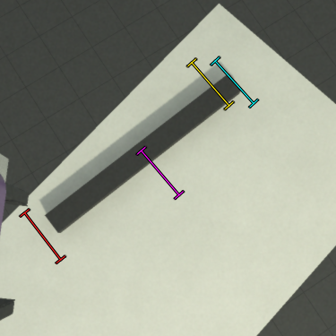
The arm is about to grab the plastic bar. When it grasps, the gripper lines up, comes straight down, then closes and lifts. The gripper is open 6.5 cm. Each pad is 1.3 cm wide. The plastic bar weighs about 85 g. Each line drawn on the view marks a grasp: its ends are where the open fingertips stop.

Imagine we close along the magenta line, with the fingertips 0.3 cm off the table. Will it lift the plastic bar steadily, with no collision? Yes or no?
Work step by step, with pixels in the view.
Open fingertips: (141, 150) and (179, 195)
Way in: a finger hits the plastic bar at (136, 151).
Answer: No
